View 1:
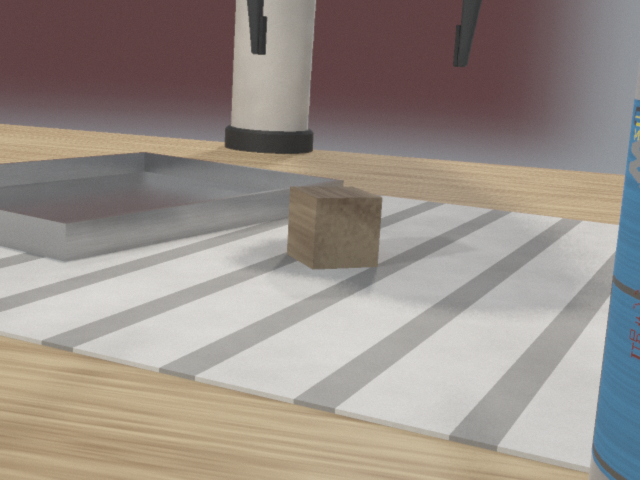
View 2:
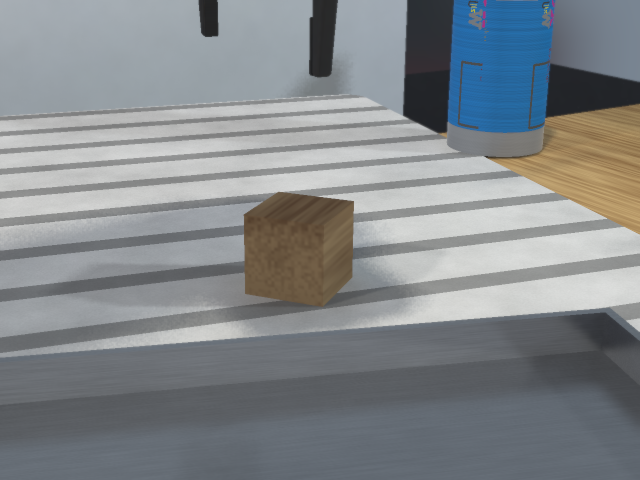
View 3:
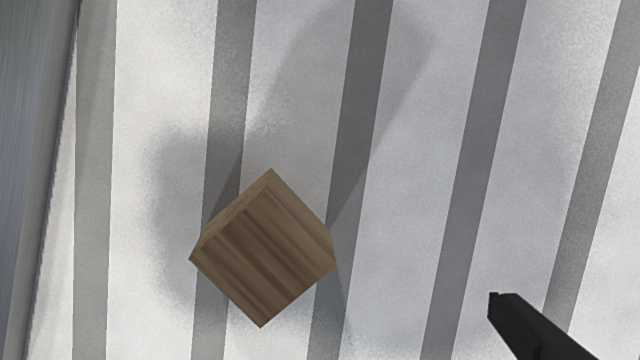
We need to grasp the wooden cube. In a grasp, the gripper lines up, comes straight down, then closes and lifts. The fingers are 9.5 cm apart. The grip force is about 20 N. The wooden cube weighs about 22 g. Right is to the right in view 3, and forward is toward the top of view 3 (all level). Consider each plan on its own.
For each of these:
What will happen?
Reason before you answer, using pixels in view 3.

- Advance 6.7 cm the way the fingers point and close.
Open fingertips: (115, 209) and (412, 206)
Their height above the table: 2.8 cm
Way in: clear.
The fingers overlap it by 0.5 cm from their tips.
They only catch its edge, so the first finger pushes it aside.
Answer: A finger catches its edge, and pushes it aside.

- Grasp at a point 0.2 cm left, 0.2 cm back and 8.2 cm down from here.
Open fingertips: (126, 203) and (398, 200)
Their height above the table: 1.3 cm
Way in: clear.
The fingers overlap it by 2.0 cm from their tips.
They meet a corner or a slope.
That's too steep for friction to hold.
Answer: It slips out as the fingers close.

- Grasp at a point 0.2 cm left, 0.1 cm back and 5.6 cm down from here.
Open fingertips: (95, 221) and (412, 218)
Their height above the table: 3.9 cm
Way in: clear.
Between the pads: nothing. They close 0.5 cm short of it.
Answer: The fingers miss it, and close on air.
